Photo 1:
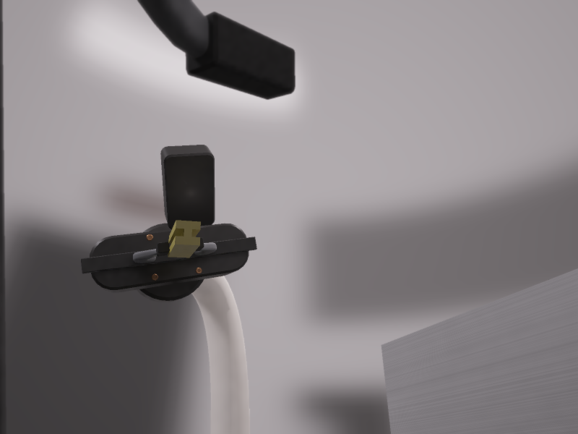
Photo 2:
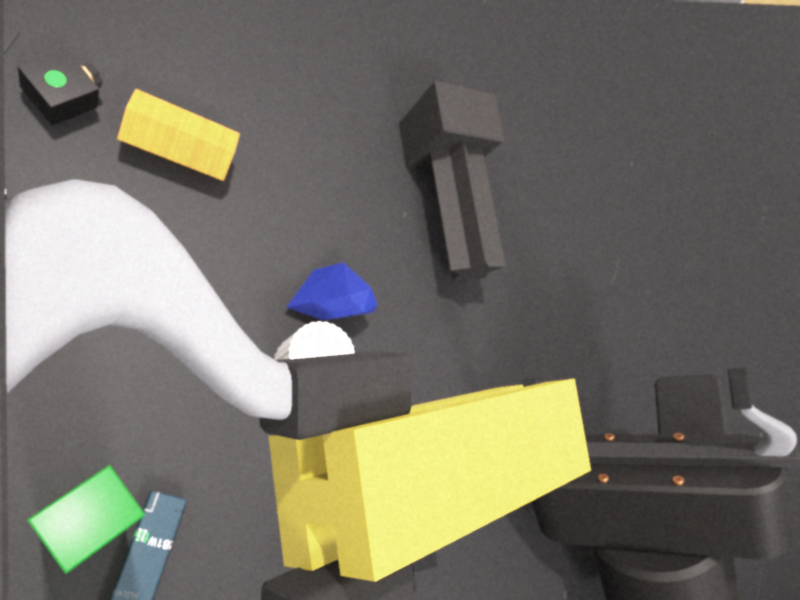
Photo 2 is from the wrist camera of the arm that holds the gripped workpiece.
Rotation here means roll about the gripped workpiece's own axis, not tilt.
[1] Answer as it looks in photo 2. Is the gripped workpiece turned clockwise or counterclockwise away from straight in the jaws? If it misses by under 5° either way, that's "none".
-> Counterclockwise

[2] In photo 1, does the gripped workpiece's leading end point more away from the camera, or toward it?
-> Toward

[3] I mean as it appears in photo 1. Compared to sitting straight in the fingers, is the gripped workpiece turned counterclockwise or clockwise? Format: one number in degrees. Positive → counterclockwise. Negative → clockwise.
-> -10
